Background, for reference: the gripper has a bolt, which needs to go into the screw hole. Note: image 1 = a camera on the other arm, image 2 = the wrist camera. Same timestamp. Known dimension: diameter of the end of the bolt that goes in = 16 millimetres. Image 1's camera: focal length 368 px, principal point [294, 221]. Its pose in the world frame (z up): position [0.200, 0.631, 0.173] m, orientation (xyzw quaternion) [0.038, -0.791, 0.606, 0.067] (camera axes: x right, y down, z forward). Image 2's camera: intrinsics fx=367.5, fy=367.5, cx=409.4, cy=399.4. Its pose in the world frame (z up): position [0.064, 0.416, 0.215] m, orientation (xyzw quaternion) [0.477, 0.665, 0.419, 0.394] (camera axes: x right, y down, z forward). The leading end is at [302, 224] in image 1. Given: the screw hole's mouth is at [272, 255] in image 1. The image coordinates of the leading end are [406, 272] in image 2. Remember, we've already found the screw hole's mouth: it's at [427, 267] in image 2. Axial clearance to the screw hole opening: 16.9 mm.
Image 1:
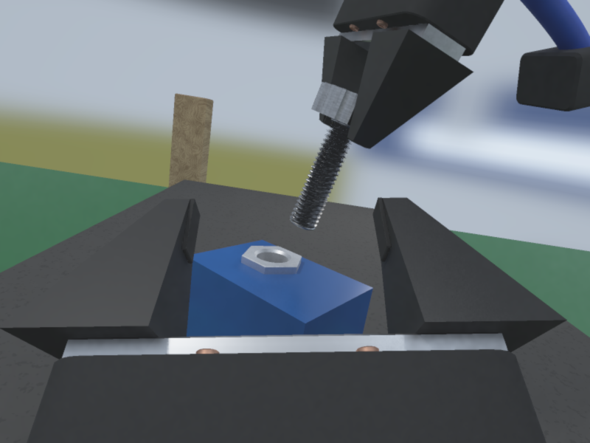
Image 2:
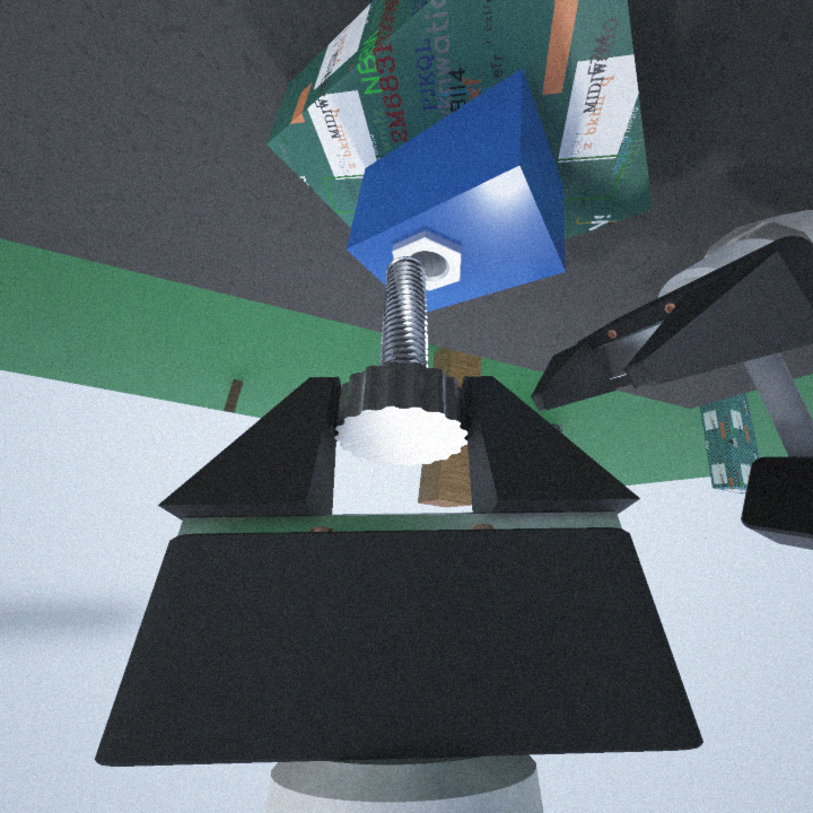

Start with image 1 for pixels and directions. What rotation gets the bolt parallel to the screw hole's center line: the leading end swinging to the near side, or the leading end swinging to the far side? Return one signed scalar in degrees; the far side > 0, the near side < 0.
-2.6
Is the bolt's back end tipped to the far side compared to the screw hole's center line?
no
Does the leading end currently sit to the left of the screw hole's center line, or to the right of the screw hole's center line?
right
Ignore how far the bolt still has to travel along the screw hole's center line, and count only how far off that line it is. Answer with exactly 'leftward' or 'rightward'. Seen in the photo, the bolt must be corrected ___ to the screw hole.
leftward
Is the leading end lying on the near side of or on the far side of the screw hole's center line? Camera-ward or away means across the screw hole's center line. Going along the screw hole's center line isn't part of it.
far side
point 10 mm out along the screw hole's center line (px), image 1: [275, 238]
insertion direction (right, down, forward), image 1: [-0.15, 0.95, 0.26]
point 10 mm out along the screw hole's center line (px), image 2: [424, 285]
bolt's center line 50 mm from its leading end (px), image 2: [403, 375]
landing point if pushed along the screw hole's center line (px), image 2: [411, 238]
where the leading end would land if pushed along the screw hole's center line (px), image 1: [297, 252]
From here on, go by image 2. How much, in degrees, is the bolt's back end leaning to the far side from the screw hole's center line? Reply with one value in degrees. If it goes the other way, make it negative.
-12.4
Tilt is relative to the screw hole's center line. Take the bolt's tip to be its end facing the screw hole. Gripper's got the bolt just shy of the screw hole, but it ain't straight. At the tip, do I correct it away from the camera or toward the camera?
Toward
